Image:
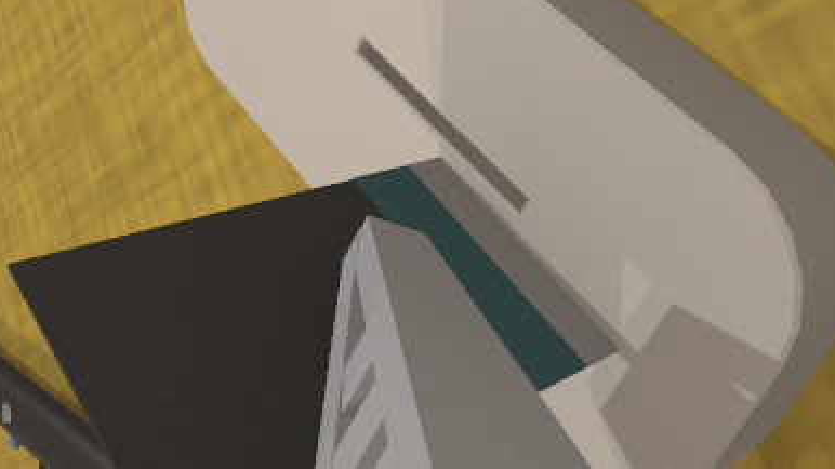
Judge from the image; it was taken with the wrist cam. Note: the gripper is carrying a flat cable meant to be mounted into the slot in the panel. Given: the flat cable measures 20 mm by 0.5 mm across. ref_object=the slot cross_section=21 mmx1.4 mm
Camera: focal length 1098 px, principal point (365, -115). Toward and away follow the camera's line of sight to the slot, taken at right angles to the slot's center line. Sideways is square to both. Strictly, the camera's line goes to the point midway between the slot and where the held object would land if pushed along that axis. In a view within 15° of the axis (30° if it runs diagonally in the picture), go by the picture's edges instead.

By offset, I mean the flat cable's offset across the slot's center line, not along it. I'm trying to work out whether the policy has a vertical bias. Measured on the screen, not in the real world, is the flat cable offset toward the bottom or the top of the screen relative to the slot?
Bottom
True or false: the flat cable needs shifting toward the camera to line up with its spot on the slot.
False
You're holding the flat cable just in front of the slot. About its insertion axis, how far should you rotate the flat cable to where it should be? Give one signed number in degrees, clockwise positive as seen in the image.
-2°
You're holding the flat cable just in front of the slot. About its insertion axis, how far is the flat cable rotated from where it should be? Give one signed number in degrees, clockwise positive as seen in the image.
+2°
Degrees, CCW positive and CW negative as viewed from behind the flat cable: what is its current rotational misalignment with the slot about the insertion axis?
-2°
